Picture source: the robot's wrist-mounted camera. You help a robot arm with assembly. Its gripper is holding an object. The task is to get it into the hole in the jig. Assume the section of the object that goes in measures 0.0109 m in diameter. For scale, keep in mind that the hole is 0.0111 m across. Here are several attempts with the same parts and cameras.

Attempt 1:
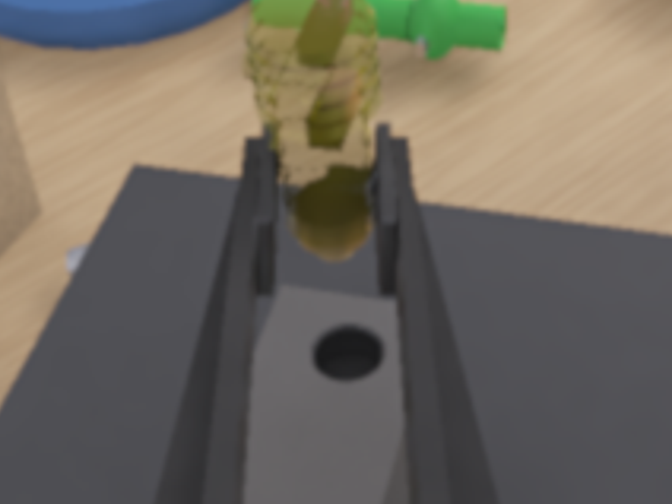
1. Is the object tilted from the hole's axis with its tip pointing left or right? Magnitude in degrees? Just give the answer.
0°
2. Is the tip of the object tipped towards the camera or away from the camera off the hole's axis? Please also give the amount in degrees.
0°
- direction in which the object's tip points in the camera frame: [0.09, 0.74, 0.67]

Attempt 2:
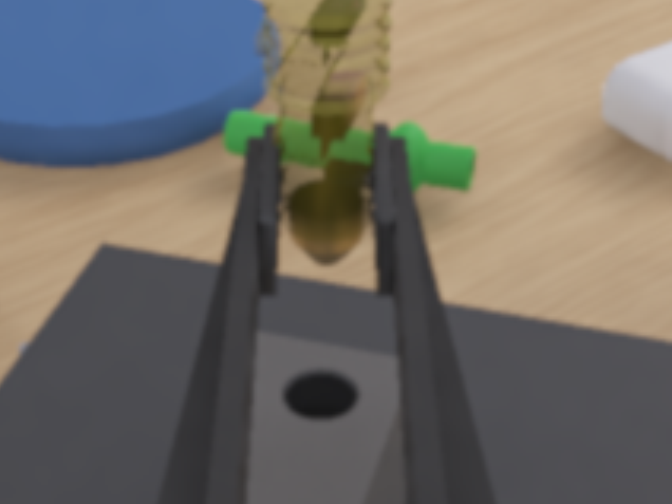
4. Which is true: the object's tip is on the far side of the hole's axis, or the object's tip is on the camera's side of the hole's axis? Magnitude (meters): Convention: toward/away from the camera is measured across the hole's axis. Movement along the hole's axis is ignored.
far side, 0.0018 m
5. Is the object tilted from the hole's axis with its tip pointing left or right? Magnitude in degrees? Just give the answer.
0°
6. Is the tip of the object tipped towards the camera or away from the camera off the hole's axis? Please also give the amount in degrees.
0°
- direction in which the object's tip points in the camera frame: [0.00, 0.85, 0.53]

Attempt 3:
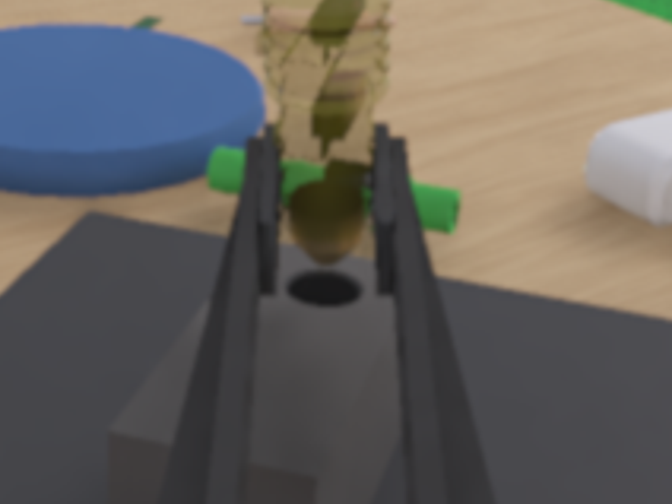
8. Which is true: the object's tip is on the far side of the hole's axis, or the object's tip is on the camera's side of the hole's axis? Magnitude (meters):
camera's side, 0.0016 m
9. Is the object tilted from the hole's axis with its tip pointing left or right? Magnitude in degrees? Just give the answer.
right, 3°
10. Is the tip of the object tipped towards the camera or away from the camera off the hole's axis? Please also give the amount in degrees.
away, 9°
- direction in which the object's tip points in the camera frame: [0.00, 0.85, 0.53]

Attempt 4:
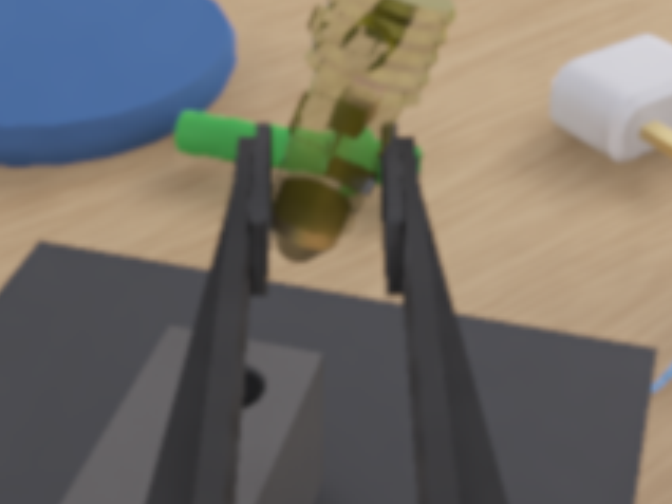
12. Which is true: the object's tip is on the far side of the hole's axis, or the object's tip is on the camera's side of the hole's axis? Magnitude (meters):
camera's side, 0.0064 m
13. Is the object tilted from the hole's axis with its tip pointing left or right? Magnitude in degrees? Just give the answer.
left, 20°
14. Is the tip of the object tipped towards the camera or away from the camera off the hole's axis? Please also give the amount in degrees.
towards, 8°
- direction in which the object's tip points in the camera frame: [-0.34, 0.86, 0.37]

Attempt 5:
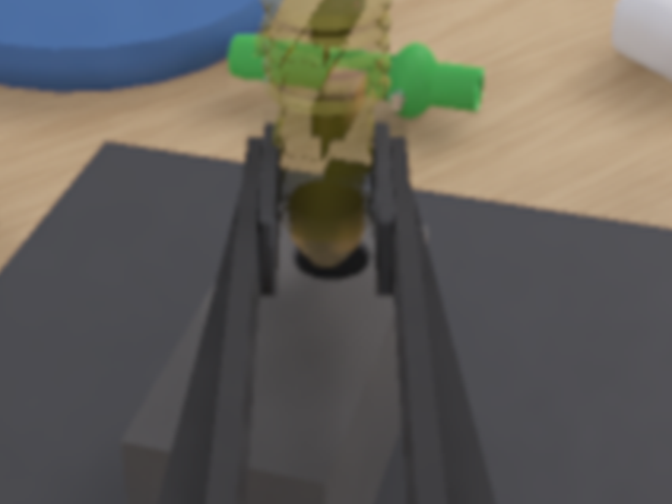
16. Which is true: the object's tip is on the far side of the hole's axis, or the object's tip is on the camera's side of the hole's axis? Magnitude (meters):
camera's side, 0.0043 m
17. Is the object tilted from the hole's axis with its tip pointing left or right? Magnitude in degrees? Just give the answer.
0°
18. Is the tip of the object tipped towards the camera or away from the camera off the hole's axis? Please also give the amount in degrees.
0°
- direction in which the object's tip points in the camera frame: [0.00, 0.85, 0.53]

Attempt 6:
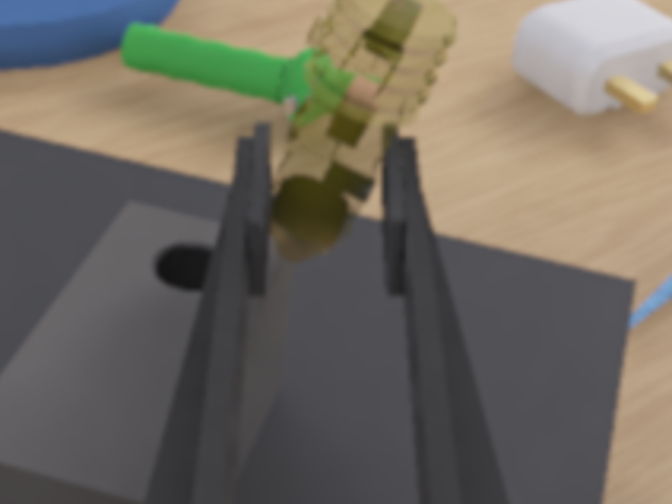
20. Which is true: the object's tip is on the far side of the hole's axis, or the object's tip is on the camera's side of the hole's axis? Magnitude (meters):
far side, 0.0030 m
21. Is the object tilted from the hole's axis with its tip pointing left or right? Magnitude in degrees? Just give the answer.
left, 15°
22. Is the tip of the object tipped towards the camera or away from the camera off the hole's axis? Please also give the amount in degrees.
0°
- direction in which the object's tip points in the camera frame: [-0.35, 0.79, 0.51]

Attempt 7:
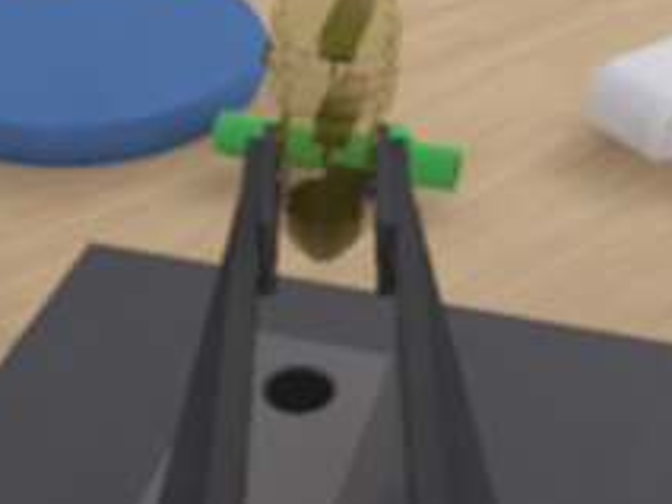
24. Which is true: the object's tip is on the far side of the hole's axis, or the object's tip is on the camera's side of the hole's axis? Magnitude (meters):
camera's side, 0.0010 m
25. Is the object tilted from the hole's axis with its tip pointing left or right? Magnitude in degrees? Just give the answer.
left, 3°
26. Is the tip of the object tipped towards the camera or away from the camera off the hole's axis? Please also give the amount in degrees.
away, 7°
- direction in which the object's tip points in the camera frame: [-0.05, 0.77, 0.64]

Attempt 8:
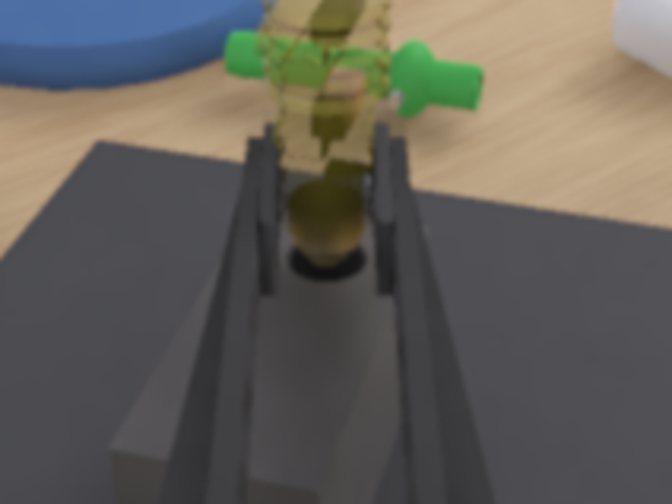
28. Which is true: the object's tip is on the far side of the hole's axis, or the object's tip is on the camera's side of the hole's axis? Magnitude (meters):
0.0000 m
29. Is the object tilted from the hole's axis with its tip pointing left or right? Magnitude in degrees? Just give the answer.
0°
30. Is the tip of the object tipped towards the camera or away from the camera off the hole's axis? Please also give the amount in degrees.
0°
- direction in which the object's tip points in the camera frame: [0.00, 0.85, 0.53]
